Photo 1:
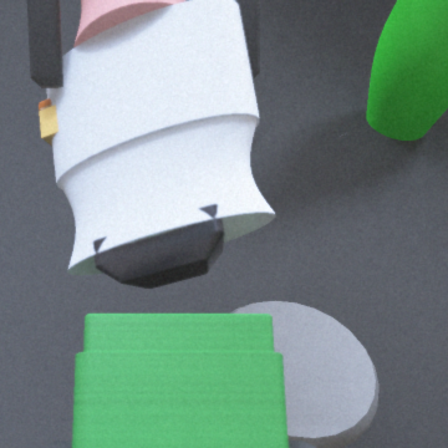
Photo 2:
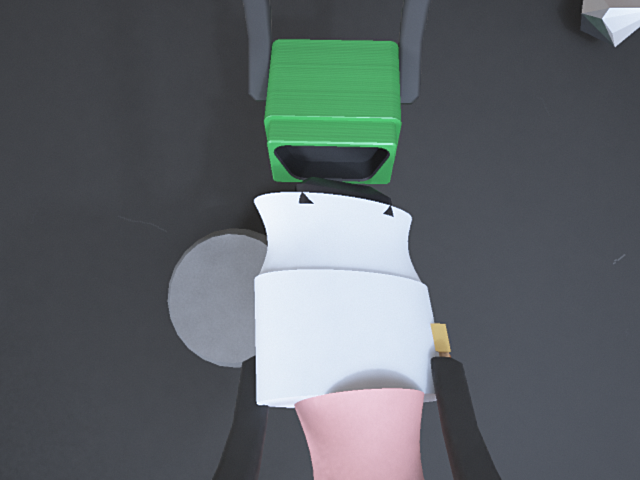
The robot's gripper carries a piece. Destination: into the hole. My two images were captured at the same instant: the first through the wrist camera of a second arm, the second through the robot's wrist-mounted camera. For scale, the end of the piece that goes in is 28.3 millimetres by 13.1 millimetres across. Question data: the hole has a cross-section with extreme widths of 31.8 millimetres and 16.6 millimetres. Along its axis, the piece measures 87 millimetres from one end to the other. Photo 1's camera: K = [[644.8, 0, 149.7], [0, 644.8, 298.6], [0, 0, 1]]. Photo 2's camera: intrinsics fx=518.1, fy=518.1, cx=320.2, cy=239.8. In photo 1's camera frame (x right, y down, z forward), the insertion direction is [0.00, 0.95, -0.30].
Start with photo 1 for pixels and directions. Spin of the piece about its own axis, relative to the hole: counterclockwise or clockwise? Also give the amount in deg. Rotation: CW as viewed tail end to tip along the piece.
clockwise, 25°
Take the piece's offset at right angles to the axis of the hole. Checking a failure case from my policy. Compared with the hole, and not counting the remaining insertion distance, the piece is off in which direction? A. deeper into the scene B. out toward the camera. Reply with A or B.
B
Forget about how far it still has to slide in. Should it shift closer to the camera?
No
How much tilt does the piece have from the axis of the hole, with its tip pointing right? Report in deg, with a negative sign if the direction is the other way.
+7
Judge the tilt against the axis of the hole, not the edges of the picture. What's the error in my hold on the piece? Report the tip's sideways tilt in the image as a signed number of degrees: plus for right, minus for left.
7°
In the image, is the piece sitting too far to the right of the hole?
No
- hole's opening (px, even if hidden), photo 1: [176, 326]
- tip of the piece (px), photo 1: [170, 276]
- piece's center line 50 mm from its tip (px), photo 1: [141, 72]
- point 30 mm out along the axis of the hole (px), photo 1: [174, 193]
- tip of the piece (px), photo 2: [335, 190]
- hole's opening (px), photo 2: [331, 164]
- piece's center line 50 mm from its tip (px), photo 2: [356, 370]
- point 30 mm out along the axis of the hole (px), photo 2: [328, 258]
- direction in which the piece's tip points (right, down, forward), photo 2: [-0.09, -0.90, 0.44]
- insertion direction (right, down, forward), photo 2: [0.04, -0.90, 0.44]
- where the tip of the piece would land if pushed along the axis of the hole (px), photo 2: [336, 159]
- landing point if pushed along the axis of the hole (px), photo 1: [170, 323]
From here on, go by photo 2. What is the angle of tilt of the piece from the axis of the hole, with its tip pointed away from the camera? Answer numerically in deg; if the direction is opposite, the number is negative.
0
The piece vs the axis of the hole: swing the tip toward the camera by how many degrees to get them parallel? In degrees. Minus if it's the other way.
0
